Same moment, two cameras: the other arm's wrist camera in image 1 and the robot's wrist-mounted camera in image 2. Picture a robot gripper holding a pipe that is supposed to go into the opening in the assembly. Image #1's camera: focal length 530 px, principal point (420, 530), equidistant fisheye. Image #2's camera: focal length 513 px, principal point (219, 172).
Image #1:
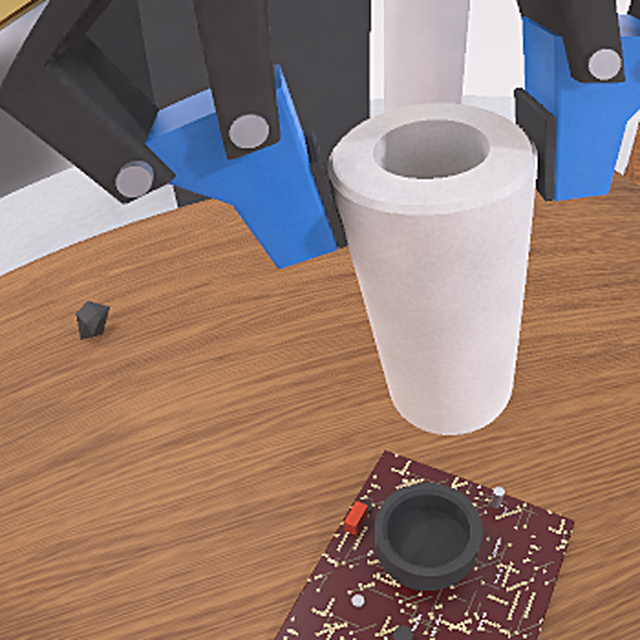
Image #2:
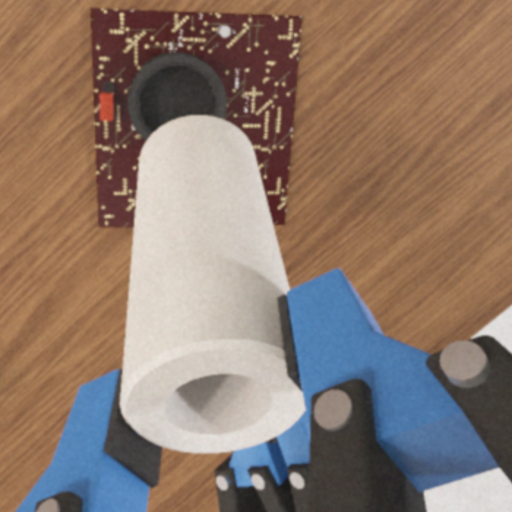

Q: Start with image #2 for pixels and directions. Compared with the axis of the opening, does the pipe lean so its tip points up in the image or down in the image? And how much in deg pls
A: up, 17 degrees
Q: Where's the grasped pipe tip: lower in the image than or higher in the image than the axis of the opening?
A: lower
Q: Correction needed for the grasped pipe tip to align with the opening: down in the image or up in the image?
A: up
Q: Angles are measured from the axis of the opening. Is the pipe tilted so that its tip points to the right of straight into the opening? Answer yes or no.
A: yes
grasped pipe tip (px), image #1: (450, 379)
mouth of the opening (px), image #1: (428, 527)
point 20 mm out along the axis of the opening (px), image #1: (432, 495)
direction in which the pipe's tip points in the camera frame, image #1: [0.09, 0.27, 0.96]
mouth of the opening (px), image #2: (177, 104)
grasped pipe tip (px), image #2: (197, 166)
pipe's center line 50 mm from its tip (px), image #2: (211, 320)
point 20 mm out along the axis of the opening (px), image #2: (180, 115)
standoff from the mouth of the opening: 74.8 mm
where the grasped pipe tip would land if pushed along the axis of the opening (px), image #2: (182, 110)
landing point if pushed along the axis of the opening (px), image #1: (431, 533)
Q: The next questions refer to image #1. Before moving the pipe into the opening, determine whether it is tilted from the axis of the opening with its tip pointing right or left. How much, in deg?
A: right, 6 degrees
